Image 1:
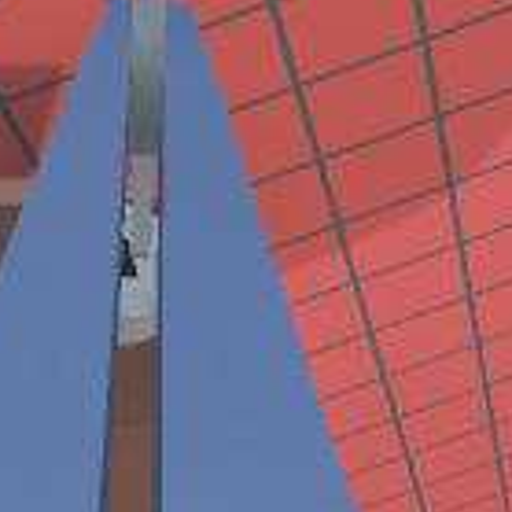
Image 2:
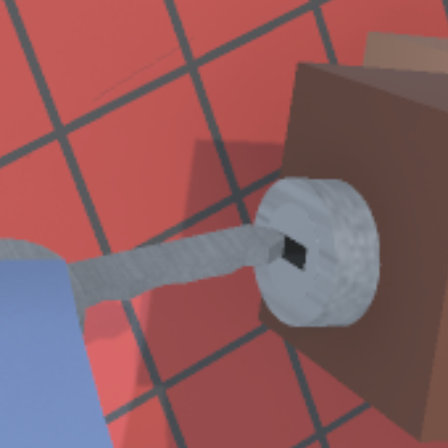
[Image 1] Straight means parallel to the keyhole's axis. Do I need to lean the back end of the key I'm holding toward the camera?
No.
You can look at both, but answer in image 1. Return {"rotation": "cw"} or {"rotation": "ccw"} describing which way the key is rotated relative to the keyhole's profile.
{"rotation": "cw"}
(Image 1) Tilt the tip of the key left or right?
Left
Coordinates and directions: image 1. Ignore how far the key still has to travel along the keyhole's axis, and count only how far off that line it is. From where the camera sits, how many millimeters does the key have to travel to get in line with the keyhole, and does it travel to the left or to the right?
2.0 mm, to the left
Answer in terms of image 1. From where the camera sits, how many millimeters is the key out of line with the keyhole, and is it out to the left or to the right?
2.0 mm, to the right
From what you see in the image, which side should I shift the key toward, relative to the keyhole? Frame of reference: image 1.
The left
